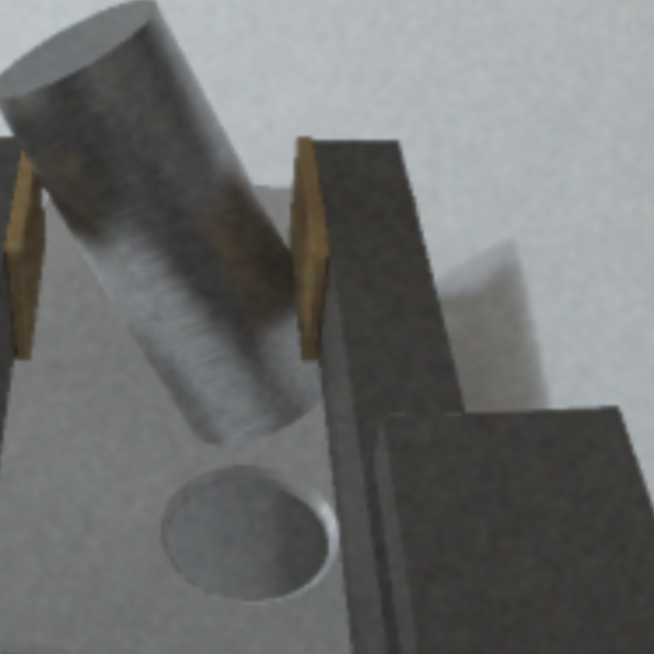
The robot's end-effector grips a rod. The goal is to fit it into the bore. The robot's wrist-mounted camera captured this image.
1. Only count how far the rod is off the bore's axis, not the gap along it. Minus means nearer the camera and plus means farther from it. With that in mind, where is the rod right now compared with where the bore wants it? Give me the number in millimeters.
+2.6 mm
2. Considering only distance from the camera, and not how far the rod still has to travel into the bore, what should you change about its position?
Move it closer to the camera
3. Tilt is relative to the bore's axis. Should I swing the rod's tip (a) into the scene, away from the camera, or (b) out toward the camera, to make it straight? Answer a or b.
a
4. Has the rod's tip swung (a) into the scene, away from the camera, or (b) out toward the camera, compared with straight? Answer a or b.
b
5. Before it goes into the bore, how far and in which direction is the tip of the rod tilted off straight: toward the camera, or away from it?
9° toward the camera
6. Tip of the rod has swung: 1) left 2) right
2
